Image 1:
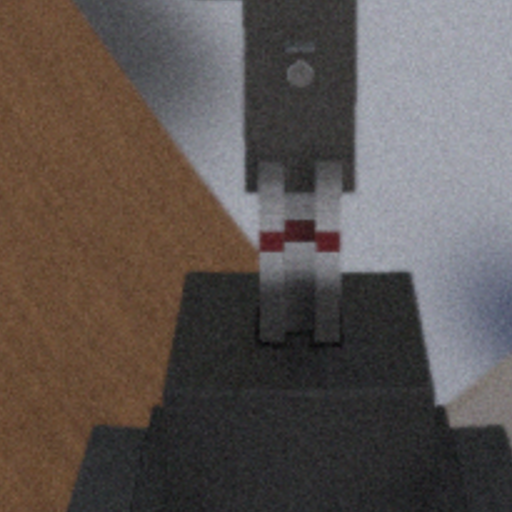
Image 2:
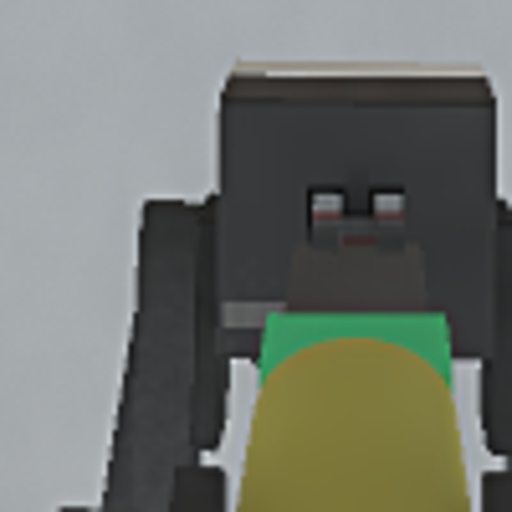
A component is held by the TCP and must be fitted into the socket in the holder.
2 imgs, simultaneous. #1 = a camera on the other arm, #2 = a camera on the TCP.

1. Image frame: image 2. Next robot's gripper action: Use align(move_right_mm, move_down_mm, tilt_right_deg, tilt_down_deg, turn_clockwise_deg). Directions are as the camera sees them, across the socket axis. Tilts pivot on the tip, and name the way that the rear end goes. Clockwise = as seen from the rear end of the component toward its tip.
align(-0.1, 0.0, 0, 0, 0)
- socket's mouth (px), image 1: (298, 326)
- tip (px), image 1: (300, 324)
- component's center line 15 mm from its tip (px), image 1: (300, 144)
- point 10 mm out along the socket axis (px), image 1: (298, 209)
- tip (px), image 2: (357, 233)
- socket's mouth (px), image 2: (356, 233)
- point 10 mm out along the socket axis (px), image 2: (355, 262)
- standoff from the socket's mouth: 0.2 mm
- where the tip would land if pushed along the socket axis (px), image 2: (357, 233)
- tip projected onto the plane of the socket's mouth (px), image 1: (300, 326)
